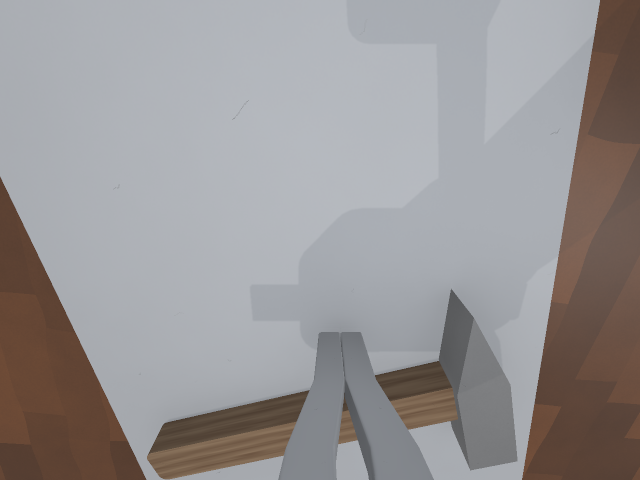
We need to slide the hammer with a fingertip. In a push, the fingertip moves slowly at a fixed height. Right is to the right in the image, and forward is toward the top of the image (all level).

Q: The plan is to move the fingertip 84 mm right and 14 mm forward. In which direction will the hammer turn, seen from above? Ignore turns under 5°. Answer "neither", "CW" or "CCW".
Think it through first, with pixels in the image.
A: The push goes from (339, 341) to (526, 314).
In the image, it goes mostly right.
The center of mass is at (455, 396). Projected to the push's height, it's at (450, 385).
The push's line passes above the center of mass.
Pushing right, above the center of mass, turns it clockwise.
Answer: CW
